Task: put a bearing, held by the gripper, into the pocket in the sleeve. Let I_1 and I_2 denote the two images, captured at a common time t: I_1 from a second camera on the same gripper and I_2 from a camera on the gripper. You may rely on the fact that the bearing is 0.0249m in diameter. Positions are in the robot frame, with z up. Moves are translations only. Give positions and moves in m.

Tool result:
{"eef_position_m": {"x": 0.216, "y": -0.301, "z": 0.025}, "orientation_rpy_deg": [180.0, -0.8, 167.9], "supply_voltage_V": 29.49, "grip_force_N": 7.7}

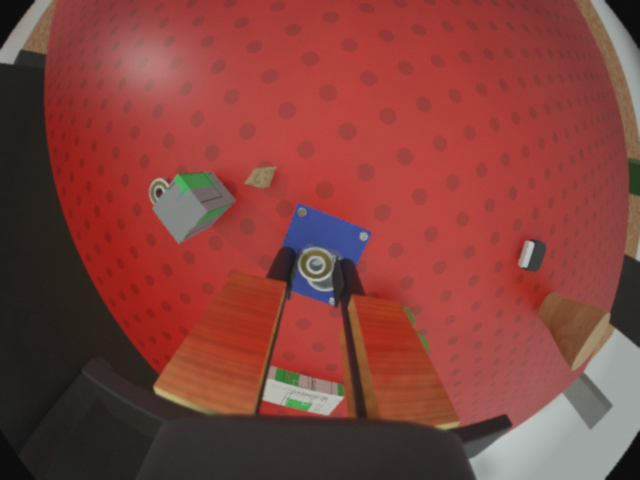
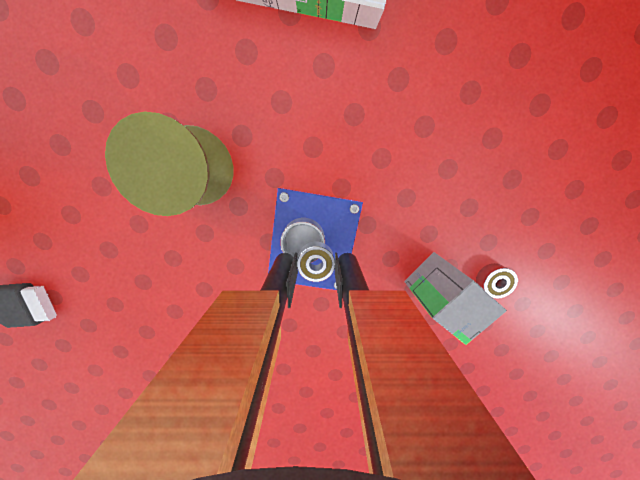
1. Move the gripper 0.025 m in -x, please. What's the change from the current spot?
{"x": -0.025, "y": 0.000, "z": 0.000}
